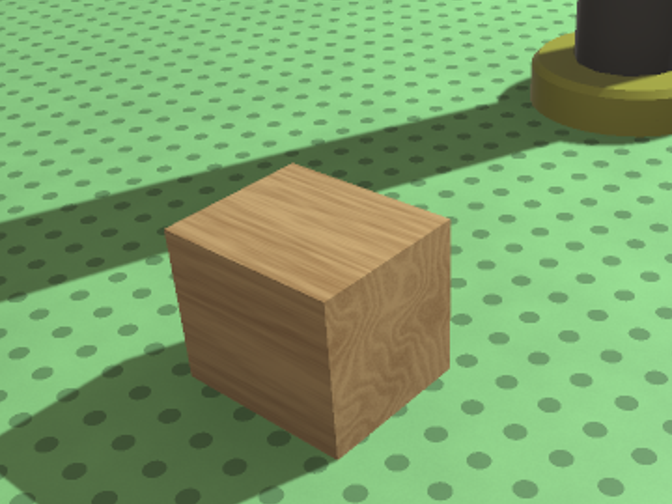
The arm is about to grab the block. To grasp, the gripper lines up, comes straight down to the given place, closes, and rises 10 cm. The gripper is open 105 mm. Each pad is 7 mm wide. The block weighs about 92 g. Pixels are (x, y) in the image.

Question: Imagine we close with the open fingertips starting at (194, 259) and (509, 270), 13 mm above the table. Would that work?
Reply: No.
